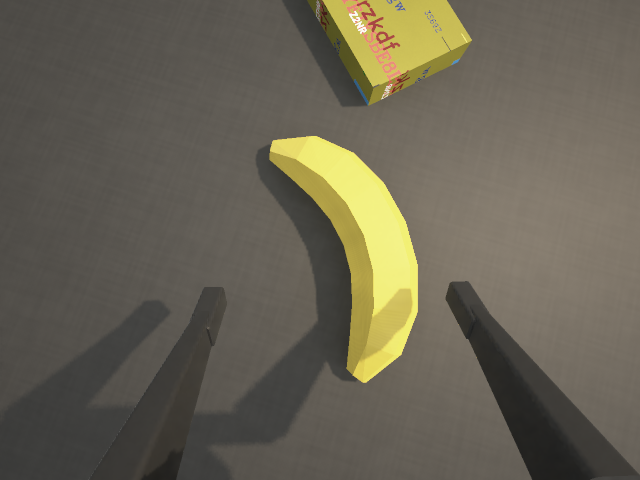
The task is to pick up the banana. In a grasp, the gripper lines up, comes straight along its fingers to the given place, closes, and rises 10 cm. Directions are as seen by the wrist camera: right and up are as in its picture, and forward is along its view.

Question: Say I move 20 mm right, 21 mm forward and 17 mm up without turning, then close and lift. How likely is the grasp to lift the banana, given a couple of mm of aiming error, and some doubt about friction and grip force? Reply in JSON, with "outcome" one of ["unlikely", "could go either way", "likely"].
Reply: {"outcome": "could go either way"}

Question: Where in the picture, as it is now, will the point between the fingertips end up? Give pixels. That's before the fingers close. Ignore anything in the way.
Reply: (376, 249)

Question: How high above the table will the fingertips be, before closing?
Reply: 25 mm

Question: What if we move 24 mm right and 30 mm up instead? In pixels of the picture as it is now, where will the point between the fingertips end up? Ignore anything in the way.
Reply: (397, 217)
